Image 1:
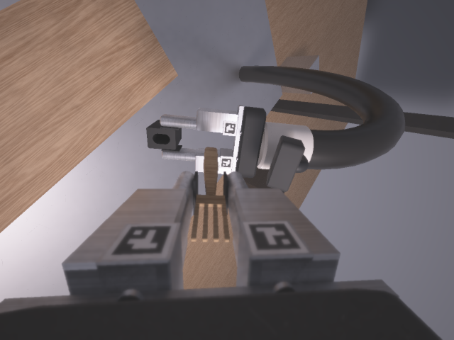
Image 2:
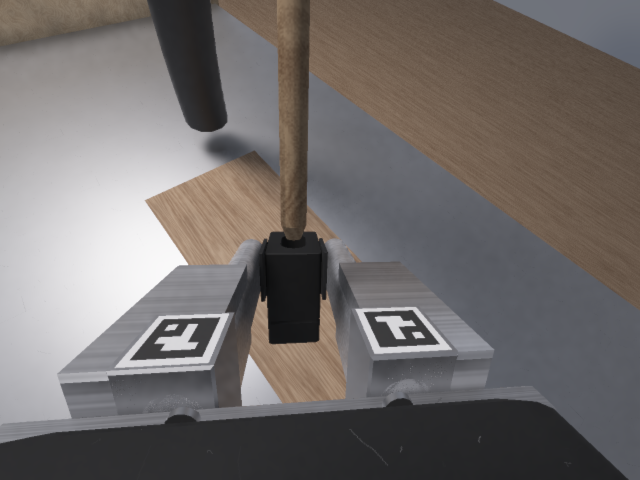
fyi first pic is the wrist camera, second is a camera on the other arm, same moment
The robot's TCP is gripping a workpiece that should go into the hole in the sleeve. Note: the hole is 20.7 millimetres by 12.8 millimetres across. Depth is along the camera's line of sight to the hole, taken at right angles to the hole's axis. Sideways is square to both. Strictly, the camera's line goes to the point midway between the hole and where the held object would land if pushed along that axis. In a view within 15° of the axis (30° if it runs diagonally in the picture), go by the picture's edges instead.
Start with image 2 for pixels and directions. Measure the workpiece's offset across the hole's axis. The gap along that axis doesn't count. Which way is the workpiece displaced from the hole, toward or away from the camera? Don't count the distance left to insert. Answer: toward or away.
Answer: toward
